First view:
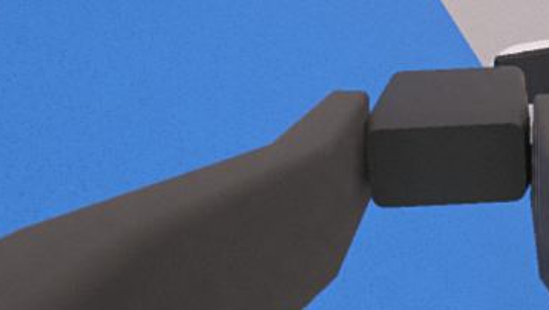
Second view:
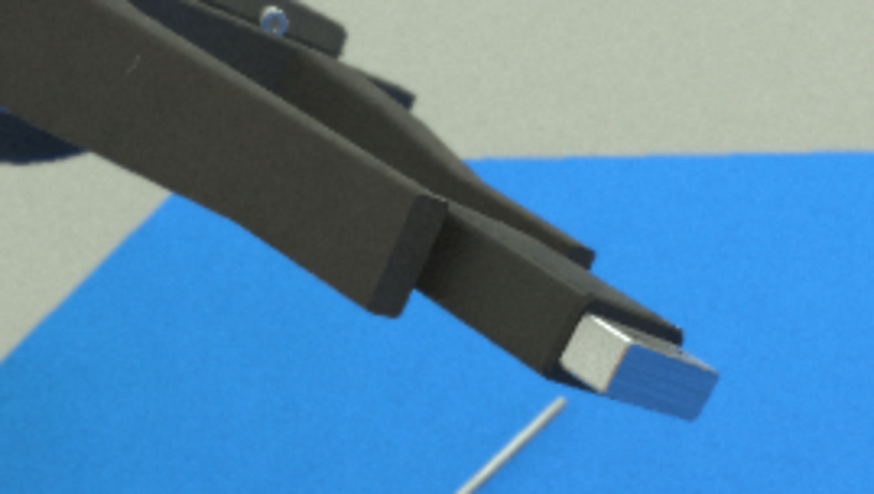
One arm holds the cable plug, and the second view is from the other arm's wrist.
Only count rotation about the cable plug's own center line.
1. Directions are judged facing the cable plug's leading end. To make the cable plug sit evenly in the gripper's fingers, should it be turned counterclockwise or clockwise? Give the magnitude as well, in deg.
4 deg counterclockwise
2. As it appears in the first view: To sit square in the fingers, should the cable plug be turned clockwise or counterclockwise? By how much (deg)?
4 deg clockwise
